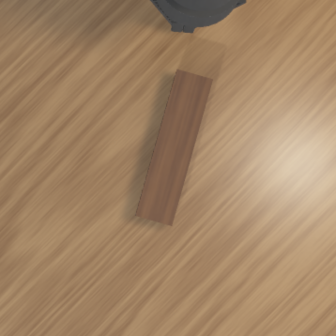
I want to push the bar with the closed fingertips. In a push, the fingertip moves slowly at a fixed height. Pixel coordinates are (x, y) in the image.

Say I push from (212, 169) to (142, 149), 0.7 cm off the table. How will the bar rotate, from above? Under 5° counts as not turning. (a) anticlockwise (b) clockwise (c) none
b
